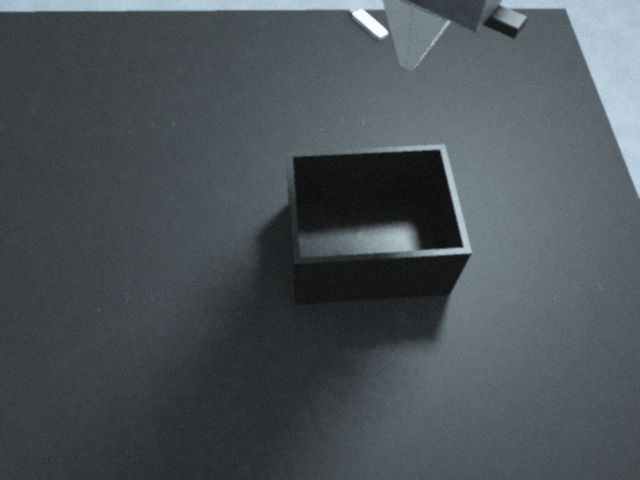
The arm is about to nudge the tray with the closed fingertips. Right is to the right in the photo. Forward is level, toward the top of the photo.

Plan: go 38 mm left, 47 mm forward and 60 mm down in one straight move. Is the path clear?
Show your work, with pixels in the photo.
Path of the gripper's tip: (411, 63) to (337, 81)
Height above the table: 131 mm to 72 mm
Nothing is in the way.
Answer: Yes
